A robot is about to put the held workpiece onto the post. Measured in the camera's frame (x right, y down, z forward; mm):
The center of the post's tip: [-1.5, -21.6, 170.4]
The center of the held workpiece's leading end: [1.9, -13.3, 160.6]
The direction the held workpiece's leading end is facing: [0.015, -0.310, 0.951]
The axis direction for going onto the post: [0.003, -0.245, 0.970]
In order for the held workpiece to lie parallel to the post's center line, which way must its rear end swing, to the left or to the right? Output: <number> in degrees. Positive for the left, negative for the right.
-1
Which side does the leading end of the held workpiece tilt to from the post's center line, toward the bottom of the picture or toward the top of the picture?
up
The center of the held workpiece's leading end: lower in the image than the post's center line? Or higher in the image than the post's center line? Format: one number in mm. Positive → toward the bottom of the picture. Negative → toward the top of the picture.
5.7
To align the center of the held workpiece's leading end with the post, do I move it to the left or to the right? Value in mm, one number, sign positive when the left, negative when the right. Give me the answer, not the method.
3.5
